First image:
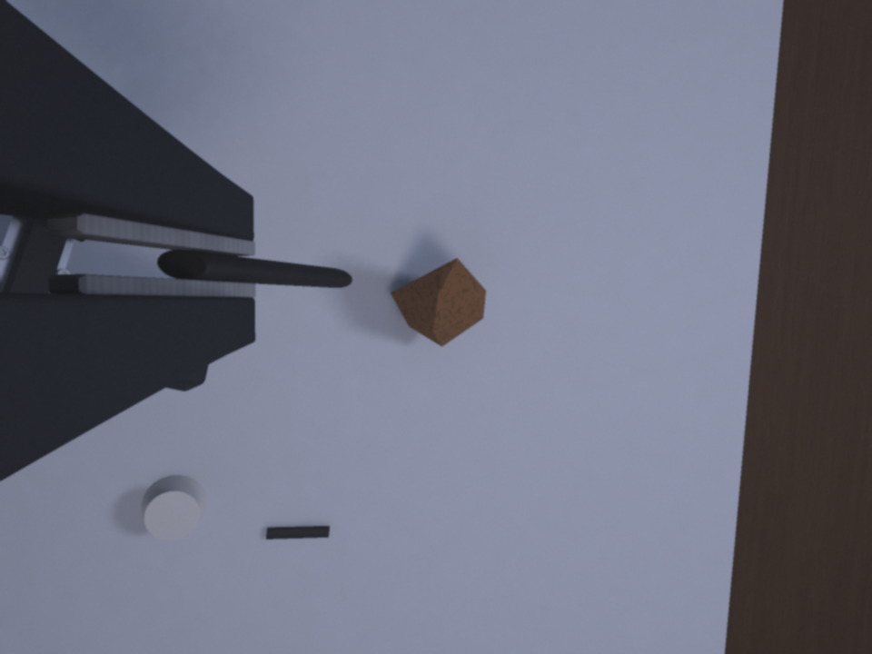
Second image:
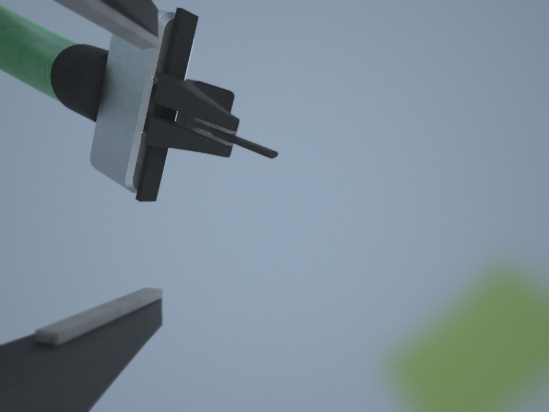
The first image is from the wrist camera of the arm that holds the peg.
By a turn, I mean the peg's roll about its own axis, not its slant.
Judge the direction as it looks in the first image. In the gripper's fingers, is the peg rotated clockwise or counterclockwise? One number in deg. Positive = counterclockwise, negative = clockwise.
-8
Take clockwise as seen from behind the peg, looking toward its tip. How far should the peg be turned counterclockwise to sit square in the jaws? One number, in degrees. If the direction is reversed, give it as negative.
8
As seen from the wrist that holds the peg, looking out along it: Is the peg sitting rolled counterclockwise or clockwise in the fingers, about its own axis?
Clockwise
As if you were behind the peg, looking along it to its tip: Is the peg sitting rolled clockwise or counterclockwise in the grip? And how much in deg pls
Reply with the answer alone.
Clockwise, 8°
